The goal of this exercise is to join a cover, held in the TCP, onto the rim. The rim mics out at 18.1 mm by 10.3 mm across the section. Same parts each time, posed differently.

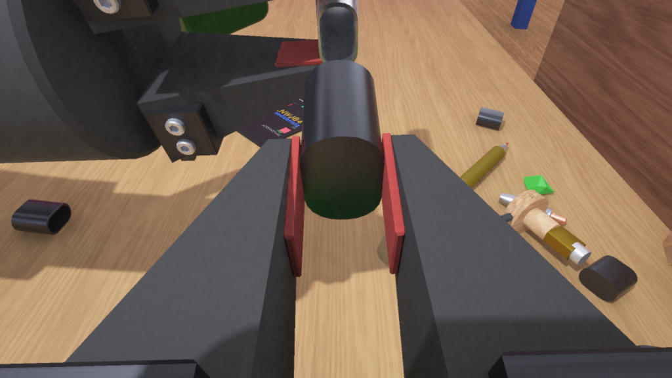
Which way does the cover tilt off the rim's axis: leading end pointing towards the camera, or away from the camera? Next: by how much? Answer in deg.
0°
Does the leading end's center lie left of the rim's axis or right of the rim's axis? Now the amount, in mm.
0 mm
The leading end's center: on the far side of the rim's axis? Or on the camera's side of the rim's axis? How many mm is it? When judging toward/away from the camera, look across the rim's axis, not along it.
0 mm

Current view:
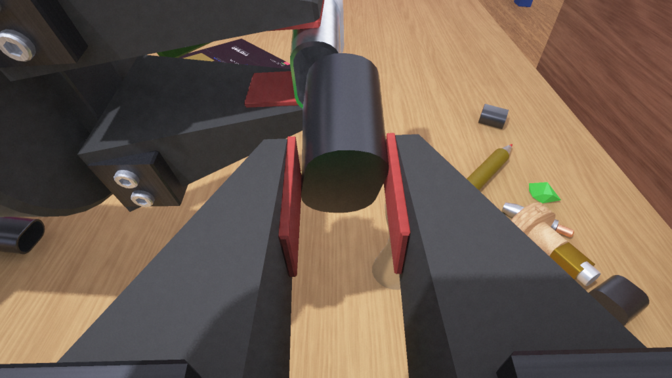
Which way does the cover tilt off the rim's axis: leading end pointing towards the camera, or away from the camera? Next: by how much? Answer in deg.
8° towards
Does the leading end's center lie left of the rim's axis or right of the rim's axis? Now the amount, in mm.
5 mm right
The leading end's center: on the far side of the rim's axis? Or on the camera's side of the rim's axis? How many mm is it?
1 mm to the far side

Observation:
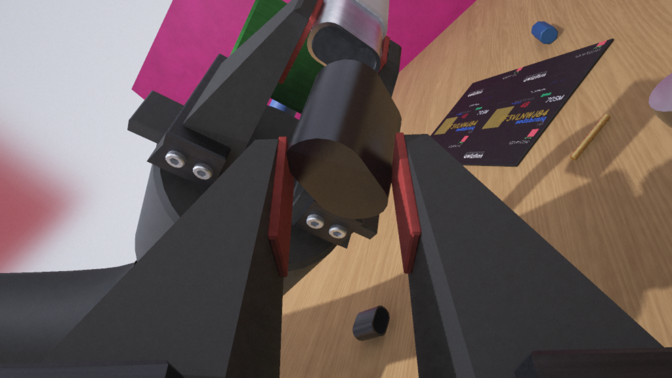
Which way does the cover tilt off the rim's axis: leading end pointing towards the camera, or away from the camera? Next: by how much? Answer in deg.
8° towards
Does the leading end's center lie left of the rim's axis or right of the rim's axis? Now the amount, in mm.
5 mm right
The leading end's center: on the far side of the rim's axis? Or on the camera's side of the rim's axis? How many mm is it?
3 mm to the far side
